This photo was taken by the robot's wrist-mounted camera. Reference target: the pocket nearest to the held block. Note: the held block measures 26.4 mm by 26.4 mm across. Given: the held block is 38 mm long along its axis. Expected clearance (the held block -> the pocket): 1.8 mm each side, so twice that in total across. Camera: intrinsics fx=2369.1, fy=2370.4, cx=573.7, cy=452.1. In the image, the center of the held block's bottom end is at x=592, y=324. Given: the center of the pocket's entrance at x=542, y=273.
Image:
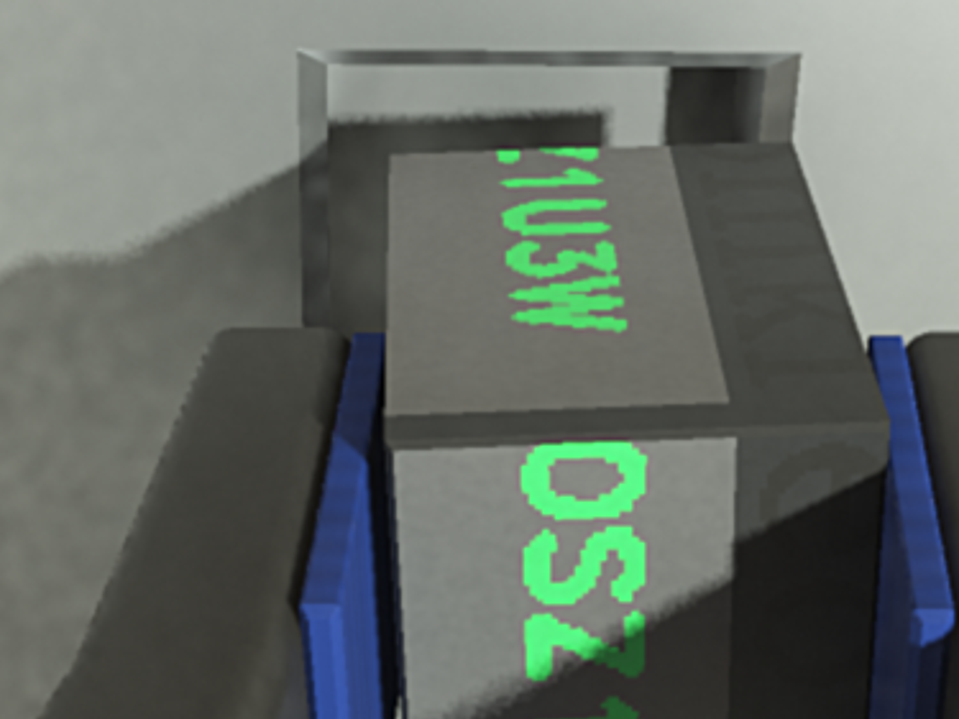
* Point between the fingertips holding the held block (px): x=626, y=495
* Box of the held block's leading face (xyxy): [396, 144, 785, 491]
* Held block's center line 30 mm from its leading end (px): x=627, y=566
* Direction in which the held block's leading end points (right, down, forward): [-0.06, -0.51, 0.86]
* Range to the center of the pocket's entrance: 16.8 cm
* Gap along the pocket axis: 7 mm
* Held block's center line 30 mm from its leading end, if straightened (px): x=641, y=585
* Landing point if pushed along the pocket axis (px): x=583, y=274
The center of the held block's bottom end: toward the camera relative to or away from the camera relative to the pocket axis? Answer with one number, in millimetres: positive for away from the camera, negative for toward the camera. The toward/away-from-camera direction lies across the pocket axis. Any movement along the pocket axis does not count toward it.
+1
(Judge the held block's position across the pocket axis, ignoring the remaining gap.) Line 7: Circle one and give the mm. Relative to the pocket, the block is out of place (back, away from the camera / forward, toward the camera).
Back, away from the camera, 1 mm
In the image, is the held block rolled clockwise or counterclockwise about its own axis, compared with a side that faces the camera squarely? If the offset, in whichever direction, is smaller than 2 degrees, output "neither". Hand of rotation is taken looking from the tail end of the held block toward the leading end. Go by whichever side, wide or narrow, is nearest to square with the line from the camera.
Clockwise
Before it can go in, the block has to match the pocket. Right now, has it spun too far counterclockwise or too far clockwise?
counterclockwise
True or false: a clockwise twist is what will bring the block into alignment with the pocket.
True
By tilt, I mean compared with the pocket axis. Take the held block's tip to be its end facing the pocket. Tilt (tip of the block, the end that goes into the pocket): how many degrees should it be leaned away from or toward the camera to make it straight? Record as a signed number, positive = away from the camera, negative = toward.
-2.7°
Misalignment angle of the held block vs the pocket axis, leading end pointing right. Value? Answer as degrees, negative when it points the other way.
+1.2
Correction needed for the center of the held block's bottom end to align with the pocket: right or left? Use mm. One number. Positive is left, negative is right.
+3
